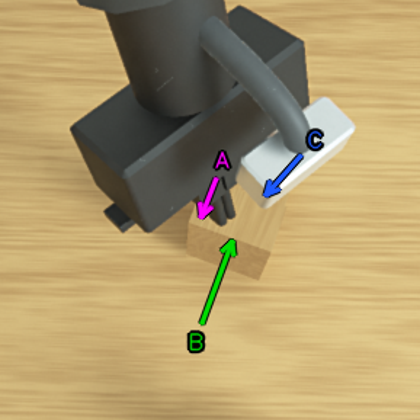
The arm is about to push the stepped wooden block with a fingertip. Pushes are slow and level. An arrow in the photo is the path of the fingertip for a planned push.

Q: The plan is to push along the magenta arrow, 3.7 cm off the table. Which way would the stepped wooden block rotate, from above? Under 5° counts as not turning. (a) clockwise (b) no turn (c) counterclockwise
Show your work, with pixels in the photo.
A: The push goes from (216, 179) to (201, 216).
In the photo, it goes mostly down.
The center of mass is at (237, 222). Projected to the push's height, it's at (238, 218).
The push's line passes left of the center of mass.
Pushing down, left of the center of mass, turns it counterclockwise.
Answer: c
